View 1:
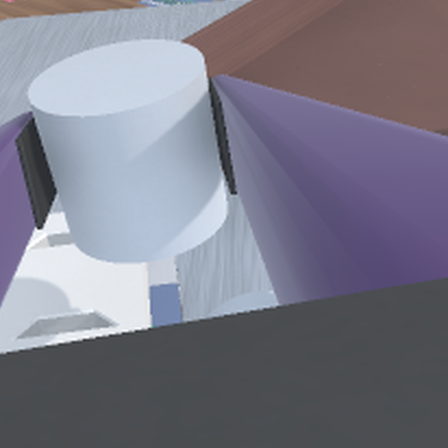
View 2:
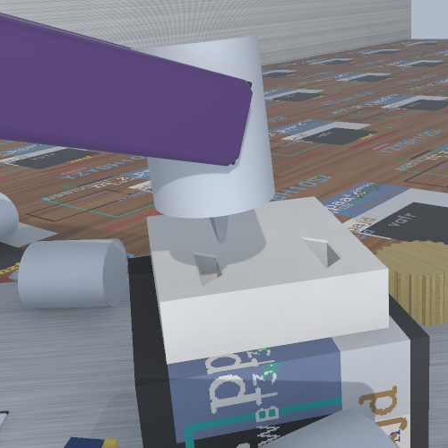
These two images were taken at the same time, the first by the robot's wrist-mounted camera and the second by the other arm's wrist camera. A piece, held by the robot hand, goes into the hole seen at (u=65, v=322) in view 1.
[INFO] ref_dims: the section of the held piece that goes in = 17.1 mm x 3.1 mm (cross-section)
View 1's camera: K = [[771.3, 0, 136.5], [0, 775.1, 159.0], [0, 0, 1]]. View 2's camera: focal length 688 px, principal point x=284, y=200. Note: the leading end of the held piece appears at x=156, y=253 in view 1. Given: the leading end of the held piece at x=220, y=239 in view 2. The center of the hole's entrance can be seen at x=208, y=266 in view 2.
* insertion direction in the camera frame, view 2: [0.05, 0.95, 0.29]
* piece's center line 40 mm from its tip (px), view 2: x=194, y=49
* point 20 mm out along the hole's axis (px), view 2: x=201, y=188
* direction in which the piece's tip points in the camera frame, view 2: [0.11, 0.96, 0.25]
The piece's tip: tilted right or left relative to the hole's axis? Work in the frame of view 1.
right
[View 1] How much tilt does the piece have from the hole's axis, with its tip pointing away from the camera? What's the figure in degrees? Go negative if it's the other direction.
2
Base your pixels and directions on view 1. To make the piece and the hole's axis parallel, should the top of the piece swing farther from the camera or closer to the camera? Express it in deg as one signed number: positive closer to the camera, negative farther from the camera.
-2
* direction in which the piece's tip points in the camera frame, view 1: [0.19, 0.81, 0.56]
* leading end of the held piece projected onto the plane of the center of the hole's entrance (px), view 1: x=165, y=306
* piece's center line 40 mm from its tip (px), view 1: x=116, y=82
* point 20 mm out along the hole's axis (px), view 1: x=46, y=249
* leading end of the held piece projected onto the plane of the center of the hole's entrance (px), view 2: x=225, y=300
